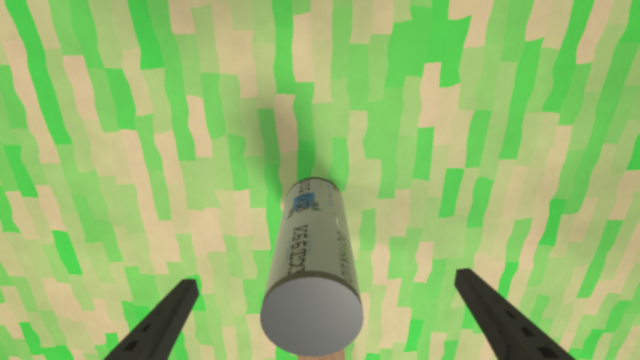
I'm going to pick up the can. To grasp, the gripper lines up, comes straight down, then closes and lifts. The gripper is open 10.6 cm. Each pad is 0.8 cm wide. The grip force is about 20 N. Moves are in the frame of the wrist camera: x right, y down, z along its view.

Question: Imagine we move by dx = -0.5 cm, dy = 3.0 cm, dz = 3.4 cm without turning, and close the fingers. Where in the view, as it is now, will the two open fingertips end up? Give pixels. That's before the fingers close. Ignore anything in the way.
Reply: [215, 320] and [417, 313]

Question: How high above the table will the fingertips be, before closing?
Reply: 13.0 cm

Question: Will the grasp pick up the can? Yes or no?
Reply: Yes
